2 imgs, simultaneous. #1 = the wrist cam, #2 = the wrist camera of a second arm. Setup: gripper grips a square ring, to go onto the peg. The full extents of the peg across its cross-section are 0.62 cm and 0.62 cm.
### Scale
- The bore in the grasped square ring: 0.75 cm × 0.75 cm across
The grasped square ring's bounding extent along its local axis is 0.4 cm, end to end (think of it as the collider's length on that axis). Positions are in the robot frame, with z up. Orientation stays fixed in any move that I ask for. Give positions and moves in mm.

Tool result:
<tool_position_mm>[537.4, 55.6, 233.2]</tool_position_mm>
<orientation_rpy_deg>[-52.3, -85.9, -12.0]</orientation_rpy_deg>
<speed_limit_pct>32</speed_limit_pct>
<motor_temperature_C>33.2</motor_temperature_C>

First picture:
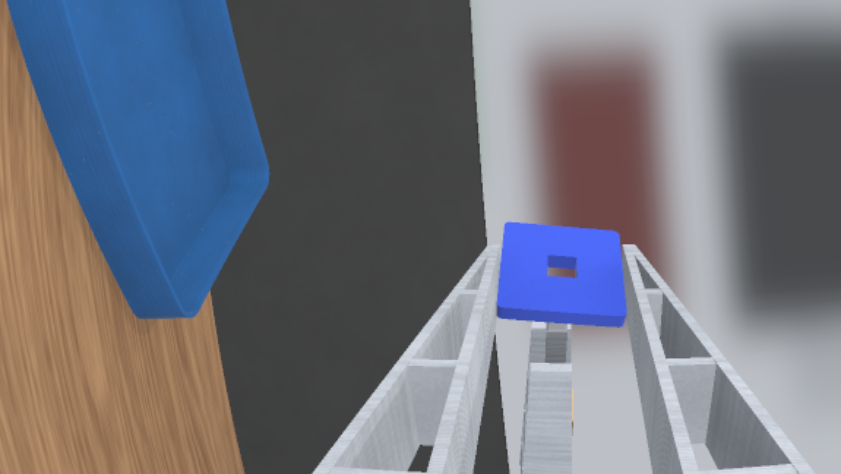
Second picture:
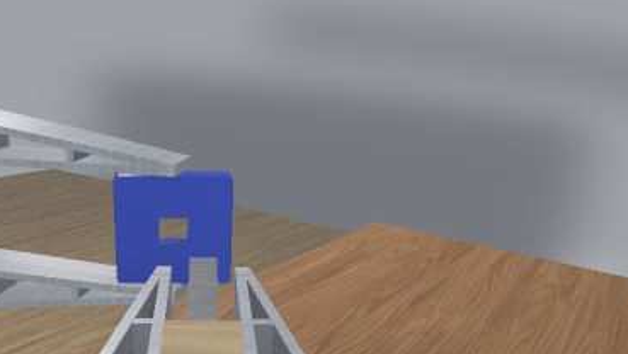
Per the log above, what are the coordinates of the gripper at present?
[537.4, 55.6, 233.2]
